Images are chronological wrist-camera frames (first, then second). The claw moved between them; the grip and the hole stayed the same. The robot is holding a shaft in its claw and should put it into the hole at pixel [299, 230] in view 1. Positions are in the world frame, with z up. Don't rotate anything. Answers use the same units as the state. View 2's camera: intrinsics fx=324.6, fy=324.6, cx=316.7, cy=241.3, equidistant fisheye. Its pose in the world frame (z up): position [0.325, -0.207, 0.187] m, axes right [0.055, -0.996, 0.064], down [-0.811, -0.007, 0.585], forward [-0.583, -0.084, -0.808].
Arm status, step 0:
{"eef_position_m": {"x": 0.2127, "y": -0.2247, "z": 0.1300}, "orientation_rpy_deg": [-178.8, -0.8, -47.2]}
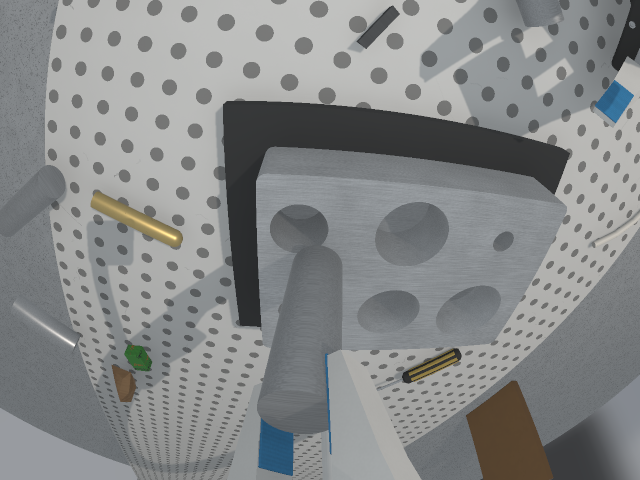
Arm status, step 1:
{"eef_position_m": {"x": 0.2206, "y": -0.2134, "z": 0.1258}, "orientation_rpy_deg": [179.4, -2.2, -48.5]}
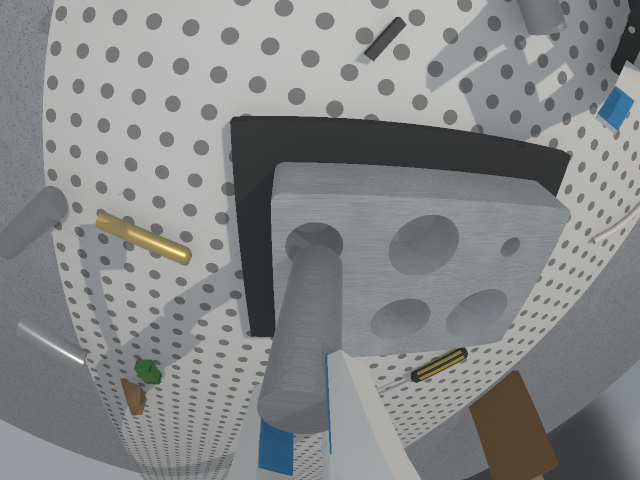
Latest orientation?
[179.4, -2.2, -48.5]

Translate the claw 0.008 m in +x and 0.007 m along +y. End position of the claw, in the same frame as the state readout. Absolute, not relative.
{"x": 0.2286, "y": -0.2064, "z": 0.1258}
